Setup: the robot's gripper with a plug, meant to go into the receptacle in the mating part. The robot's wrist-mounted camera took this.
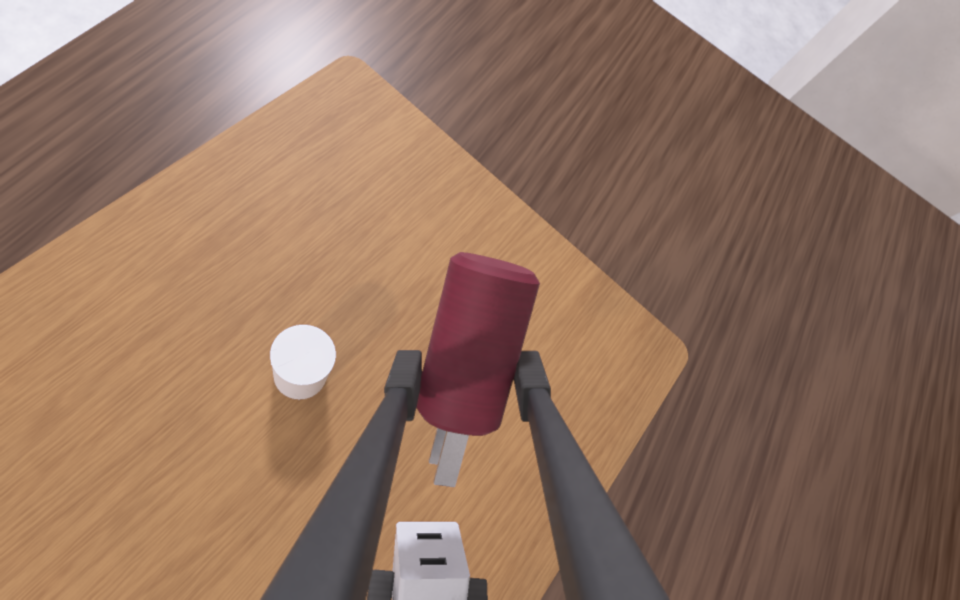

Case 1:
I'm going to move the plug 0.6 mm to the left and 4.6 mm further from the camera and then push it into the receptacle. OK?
No. Swing the plug's rear end 8° to the left and 2° nearer to the camera, pivoting on its tip. Then make that move, and guide it straight in.

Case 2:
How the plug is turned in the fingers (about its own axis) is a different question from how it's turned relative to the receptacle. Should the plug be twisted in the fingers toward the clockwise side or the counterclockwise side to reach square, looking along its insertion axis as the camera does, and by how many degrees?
the clockwise side, 10 degrees

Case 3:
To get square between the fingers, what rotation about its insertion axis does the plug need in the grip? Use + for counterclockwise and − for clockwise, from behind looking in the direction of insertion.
-10°

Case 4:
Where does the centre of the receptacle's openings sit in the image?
(431, 548)

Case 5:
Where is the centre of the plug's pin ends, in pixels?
(441, 474)

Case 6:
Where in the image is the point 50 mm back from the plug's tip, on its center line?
(483, 314)

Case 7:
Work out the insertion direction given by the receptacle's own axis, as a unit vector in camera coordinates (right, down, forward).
[-0.11, 0.97, 0.23]

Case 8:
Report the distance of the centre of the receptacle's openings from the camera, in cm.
20.6 cm

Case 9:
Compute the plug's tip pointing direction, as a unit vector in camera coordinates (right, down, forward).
[-0.25, 0.95, 0.18]

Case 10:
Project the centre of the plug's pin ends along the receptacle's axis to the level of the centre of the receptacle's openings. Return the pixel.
(432, 557)

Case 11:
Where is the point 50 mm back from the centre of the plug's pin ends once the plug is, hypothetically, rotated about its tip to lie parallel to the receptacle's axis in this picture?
(458, 311)
